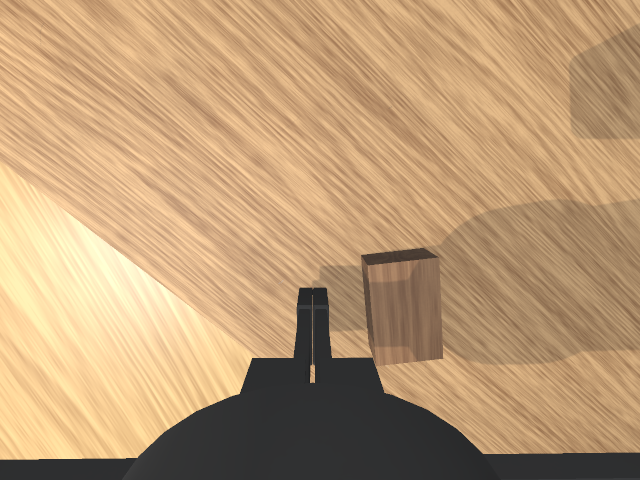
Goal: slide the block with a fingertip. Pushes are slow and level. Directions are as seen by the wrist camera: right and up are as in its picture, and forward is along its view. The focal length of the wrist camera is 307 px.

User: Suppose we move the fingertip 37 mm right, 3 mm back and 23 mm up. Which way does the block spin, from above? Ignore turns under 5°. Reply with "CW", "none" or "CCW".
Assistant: CW

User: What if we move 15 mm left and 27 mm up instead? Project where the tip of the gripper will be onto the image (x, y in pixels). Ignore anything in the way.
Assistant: [280, 256]

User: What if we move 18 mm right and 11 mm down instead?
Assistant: [351, 337]
